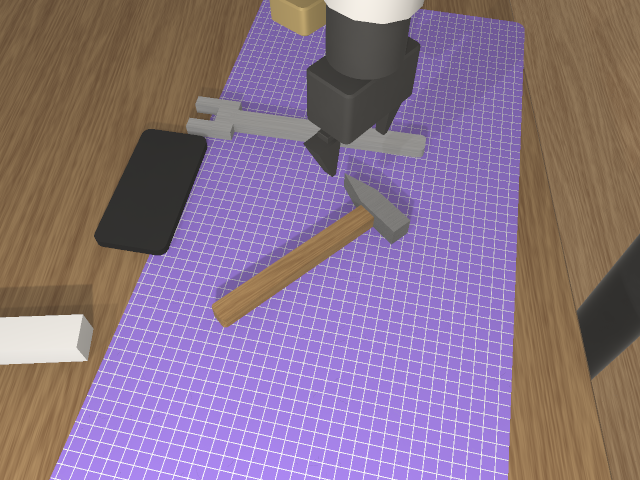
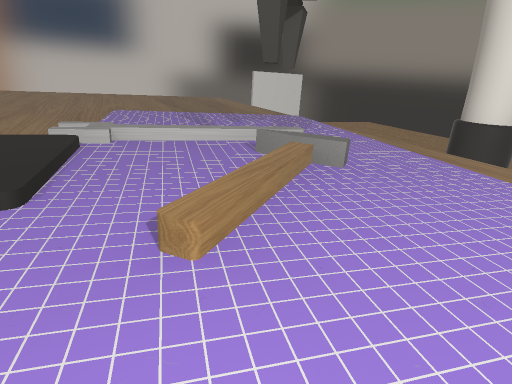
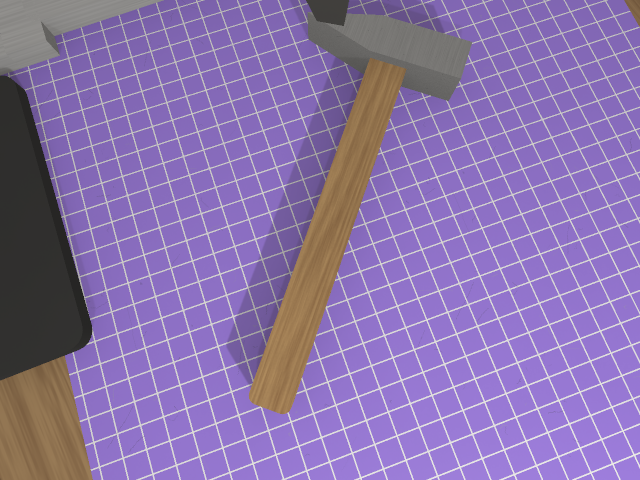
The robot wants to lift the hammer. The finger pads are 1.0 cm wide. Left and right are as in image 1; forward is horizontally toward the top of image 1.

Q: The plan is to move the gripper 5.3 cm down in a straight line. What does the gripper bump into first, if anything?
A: Nothing
